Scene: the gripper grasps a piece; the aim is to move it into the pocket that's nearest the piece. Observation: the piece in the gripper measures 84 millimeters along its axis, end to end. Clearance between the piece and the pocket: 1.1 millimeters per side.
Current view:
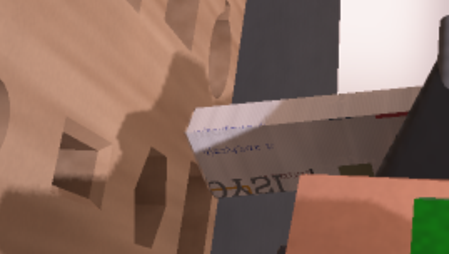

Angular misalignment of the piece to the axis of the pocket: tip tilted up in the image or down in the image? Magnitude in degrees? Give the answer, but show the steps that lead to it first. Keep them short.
Tip at [199, 154]
20 mm back along its center line: [327, 142]
If it were straight, that would be at [330, 160]
The difference has a component of 17.6 px up in the image
At about 6.58 px/mm, that's 17.6 / 6.58 = 2.7 mm
Its rear end leans asin(2.7 / 20) = 8° that way, so its tip points down in the image
Final answer: down, 8°
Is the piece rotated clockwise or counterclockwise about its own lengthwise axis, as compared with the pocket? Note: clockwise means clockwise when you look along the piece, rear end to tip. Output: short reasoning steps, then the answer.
Across its tip, its midline runs from [186, 125] to [211, 181]
Matched to the pocket, that would run from [182, 146] to [214, 161]
So it's rolled about 34° clockwise
Final answer: clockwise
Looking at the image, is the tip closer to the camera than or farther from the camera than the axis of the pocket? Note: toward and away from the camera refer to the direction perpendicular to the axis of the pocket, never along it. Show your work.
Tip at [199, 154], pocket at [84, 166]
Gap along the axis ≈ 15.6 mm
Pushed straight in, it lands at [94, 150]
Its miss has a component of 8.4 px farther from the camera
Scale that way ≈ 2.61 px/mm
Offset = 8.4 / 2.61 = 3.2 mm
Final answer: farther
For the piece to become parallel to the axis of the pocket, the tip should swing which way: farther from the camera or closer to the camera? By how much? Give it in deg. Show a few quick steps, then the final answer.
If it were straight, the piece would be seen about 75° from end-on
It's seen about 68° from end-on
Its rear end leans 75 - 68 = 7° closer to the camera, so its tip points farther from the camera
Final answer: closer, 7°
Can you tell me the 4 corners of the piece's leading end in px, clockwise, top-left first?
[189, 117], [214, 173], [208, 190], [183, 133]
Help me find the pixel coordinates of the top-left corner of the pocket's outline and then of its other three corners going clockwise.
[68, 128], [108, 151], [98, 199], [56, 182]
